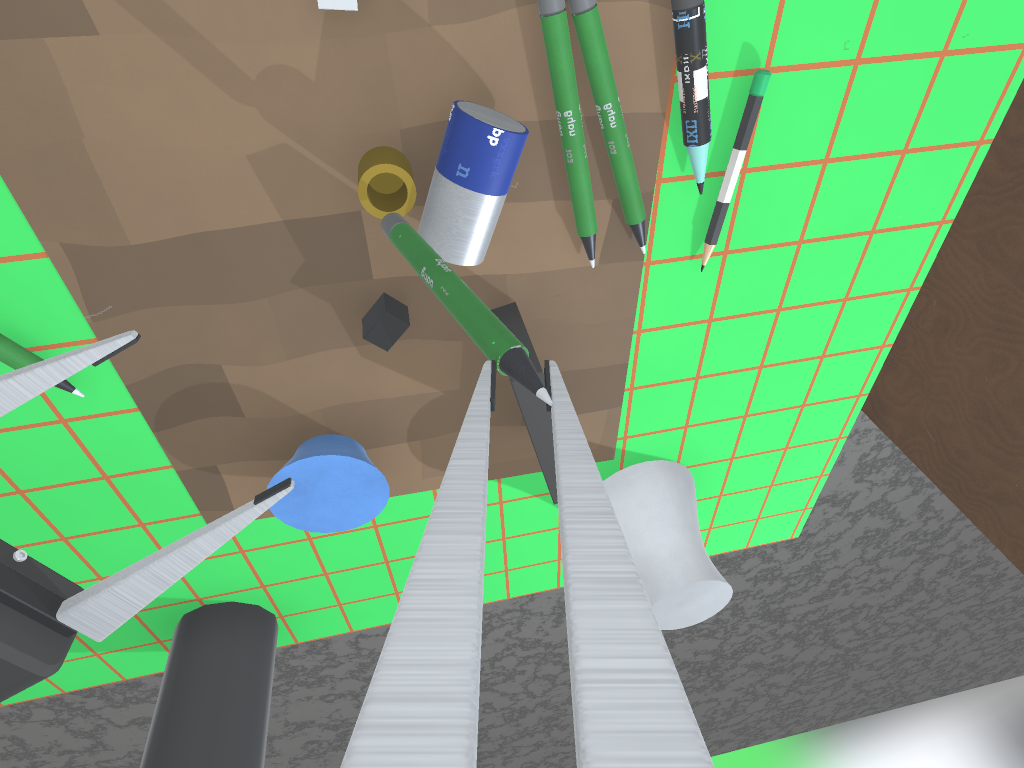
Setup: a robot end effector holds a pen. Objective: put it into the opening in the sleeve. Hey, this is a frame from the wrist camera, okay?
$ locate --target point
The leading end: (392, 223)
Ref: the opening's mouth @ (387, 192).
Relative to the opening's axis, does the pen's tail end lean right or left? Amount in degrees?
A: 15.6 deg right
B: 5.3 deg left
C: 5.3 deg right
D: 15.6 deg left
A
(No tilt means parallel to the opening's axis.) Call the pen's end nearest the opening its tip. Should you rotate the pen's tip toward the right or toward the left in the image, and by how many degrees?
Toward the right, 15.6°
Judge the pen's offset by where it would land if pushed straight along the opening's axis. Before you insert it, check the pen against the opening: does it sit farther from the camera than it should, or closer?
Farther
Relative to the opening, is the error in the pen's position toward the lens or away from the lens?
Away from the lens
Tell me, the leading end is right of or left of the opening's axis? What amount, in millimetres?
0.6 mm right
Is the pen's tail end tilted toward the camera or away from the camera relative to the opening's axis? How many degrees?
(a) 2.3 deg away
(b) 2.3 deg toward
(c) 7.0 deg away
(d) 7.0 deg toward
b
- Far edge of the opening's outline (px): (389, 211)
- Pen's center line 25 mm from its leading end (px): (412, 246)
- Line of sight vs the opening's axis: 21.4 deg
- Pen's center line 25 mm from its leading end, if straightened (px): (395, 251)
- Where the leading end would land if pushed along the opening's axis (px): (391, 215)
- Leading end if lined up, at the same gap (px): (388, 200)
